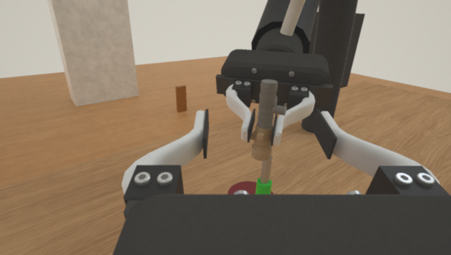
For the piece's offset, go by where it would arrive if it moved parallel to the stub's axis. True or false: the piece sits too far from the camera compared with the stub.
False
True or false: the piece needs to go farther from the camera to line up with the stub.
True
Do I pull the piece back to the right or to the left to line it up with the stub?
right
